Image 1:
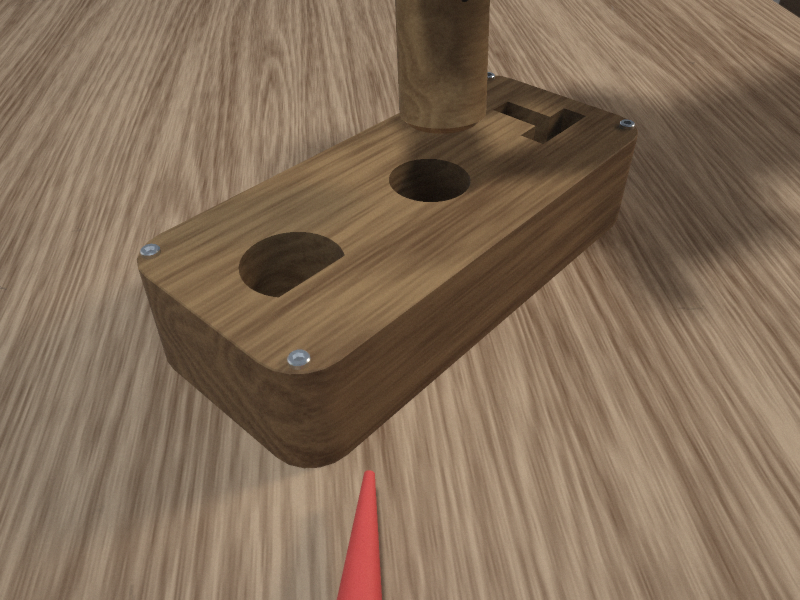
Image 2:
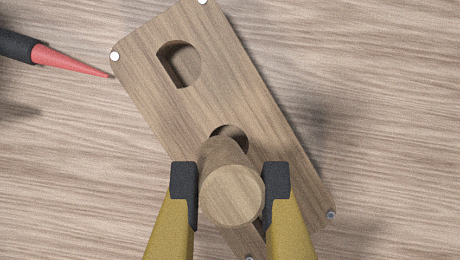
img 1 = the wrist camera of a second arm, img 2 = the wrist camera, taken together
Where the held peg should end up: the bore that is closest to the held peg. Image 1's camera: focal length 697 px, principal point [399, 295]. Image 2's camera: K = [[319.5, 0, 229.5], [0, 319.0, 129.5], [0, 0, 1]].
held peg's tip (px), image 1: [442, 120]
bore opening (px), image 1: [429, 179]
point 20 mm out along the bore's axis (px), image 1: [431, 110]
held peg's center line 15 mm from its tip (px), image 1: [442, 58]
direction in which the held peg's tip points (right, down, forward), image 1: [0.04, 0.82, 0.57]
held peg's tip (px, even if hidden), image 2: [219, 156]
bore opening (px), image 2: [228, 144]
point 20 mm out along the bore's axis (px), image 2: [228, 154]
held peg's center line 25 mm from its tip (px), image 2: [224, 172]
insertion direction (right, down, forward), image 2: [0.00, -0.17, 0.99]
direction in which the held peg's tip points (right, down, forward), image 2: [-0.12, -0.17, 0.98]
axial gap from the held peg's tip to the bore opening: 19.0 mm
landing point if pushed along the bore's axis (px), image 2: [220, 147]
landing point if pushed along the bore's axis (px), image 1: [439, 186]
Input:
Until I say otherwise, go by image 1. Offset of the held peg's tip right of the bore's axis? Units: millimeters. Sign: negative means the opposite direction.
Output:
2.8
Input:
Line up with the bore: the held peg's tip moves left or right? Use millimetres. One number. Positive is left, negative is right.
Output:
2.8
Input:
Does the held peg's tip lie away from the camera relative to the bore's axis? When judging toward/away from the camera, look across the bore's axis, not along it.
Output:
no
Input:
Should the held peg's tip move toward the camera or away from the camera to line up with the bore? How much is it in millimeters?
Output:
away, 3.3 mm
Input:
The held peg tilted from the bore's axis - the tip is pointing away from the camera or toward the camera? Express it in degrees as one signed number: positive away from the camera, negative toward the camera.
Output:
-6
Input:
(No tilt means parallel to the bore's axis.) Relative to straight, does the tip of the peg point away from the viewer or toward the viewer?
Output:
toward
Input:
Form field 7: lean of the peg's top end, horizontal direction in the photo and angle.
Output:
Left, 2°
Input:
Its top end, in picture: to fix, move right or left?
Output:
right
